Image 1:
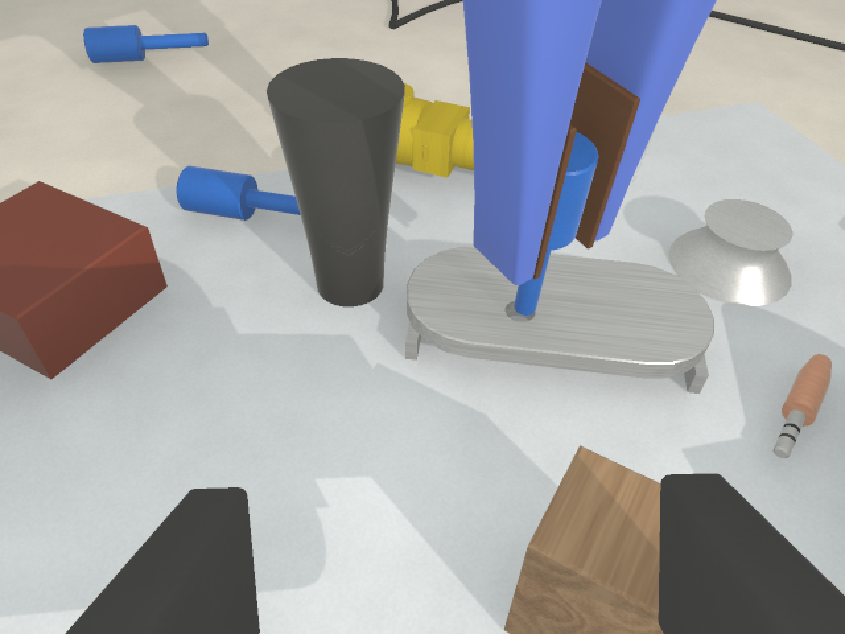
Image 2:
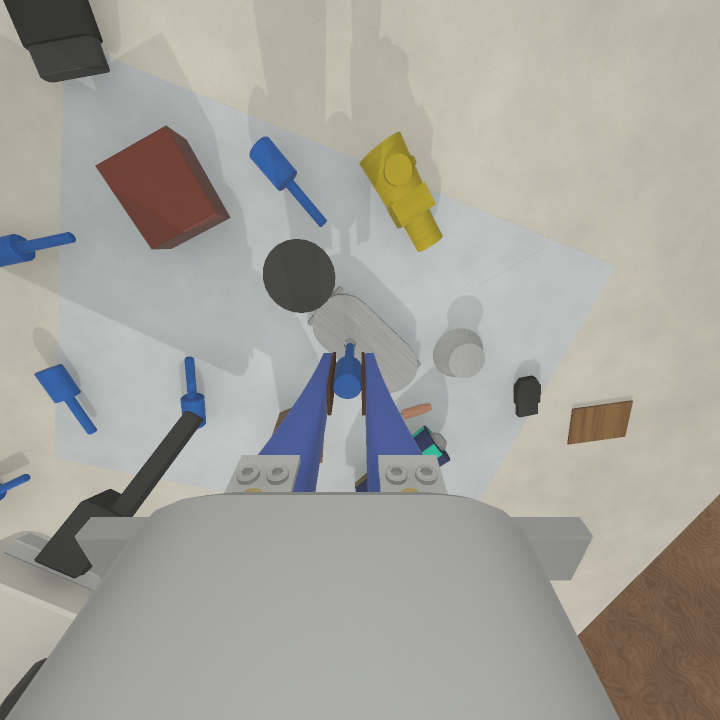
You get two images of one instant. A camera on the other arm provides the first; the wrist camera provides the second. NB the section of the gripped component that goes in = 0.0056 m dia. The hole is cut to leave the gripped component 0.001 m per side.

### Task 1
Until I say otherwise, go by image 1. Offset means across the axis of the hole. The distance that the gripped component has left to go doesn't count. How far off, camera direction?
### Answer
1 mm too close to the camera.
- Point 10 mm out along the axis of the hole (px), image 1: [525, 281]
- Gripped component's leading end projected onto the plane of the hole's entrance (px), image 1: [523, 313]
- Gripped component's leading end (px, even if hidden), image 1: [524, 308]
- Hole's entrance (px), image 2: [349, 343]
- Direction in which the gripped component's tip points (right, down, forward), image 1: [-0.03, 0.61, 0.79]
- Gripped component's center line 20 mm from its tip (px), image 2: [349, 360]
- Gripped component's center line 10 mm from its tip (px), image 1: [530, 282]
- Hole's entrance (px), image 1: [520, 311]
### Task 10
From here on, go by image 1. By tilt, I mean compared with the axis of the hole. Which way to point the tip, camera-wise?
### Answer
Toward the camera.
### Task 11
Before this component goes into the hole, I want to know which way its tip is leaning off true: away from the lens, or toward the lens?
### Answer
Away from the lens
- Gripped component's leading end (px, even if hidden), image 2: [350, 346]
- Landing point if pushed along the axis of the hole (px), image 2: [350, 345]
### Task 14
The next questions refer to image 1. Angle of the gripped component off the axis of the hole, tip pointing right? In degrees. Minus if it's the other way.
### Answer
-2
